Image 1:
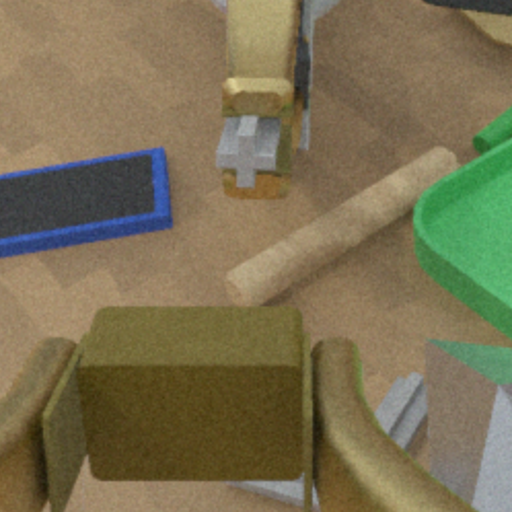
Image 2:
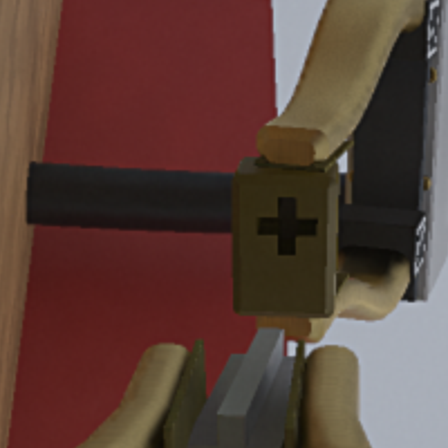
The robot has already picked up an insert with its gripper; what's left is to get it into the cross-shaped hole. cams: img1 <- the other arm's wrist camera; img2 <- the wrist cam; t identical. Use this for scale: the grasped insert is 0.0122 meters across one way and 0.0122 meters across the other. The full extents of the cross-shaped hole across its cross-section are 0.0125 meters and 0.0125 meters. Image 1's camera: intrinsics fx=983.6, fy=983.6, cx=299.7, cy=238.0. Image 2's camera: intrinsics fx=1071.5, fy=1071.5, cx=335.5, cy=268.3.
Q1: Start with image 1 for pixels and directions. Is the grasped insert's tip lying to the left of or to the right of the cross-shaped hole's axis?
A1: left

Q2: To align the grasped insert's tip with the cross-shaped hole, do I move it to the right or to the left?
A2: right

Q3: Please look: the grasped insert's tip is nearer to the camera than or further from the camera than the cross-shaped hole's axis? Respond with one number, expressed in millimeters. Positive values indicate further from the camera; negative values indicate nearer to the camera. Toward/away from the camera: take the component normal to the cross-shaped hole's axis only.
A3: -2

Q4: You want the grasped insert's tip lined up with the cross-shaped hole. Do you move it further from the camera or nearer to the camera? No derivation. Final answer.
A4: further

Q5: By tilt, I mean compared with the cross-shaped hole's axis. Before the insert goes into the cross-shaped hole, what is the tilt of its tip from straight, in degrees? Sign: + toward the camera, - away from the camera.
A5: +5°

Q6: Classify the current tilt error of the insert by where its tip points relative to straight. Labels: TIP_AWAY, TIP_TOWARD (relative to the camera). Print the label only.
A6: TIP_TOWARD

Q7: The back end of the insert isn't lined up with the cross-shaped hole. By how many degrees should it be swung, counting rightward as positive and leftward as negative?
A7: -2°

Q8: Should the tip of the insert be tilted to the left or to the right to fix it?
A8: The tip should be tilted to the right.

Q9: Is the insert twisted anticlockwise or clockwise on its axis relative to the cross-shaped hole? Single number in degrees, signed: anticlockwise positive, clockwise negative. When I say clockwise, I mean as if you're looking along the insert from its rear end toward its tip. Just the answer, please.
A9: 2

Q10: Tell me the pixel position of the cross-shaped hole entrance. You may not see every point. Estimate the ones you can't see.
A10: (236, 353)

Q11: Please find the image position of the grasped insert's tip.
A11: (245, 161)

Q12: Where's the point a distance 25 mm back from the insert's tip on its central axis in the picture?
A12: (254, 122)

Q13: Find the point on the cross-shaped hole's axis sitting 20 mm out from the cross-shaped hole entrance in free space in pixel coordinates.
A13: (242, 283)

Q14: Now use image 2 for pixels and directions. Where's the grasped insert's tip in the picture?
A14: (272, 365)

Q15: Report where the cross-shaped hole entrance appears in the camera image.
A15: (286, 226)

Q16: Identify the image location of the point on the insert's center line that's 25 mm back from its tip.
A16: (239, 442)

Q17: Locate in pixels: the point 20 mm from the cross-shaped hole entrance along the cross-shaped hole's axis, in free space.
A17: (279, 259)

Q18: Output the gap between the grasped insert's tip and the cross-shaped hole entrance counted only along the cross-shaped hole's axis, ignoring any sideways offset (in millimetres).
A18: 63 mm

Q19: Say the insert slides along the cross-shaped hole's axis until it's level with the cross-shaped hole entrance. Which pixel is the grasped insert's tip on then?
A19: (297, 233)

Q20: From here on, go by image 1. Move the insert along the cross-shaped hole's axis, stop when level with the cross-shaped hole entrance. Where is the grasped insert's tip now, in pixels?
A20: (225, 342)

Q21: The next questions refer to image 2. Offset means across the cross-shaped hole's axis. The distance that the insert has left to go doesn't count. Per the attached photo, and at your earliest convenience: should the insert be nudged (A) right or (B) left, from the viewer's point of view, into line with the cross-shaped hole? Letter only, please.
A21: B

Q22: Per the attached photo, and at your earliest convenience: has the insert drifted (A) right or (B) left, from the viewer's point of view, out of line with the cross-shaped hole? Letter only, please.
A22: A
